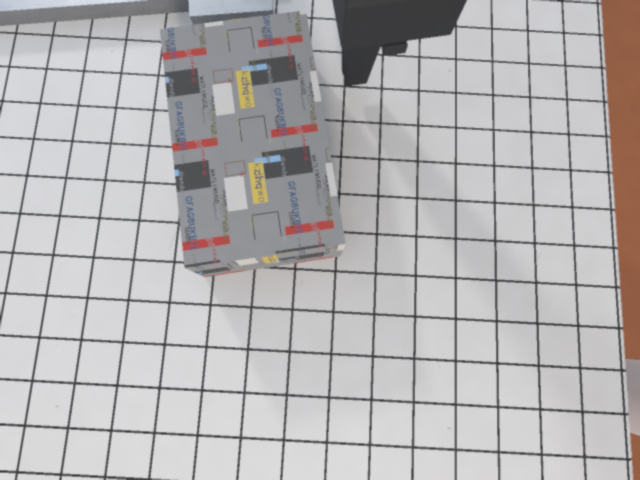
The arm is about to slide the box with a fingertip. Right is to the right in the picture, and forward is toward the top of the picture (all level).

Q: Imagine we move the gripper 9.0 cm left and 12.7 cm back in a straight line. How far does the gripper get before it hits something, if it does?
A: About 2.5 cm
